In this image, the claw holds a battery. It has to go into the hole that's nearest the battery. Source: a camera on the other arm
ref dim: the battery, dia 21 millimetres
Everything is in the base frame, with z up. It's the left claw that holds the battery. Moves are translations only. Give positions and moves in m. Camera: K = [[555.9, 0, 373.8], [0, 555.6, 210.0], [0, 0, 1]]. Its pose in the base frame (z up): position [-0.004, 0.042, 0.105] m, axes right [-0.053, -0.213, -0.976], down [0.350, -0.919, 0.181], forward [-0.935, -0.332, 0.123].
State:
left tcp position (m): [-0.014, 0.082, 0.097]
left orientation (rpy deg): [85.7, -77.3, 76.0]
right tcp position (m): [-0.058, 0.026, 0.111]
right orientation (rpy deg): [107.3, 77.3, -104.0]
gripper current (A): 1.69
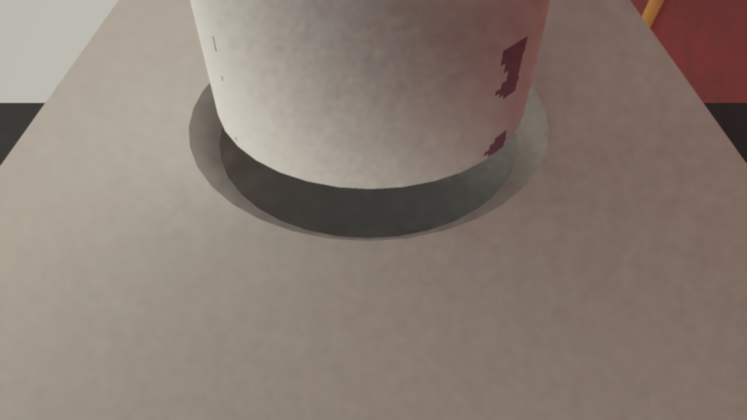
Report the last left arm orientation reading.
[85.7, -77.3, 76.0]
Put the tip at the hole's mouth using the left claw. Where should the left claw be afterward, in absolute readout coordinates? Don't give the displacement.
[-0.014, 0.081, 0.097]
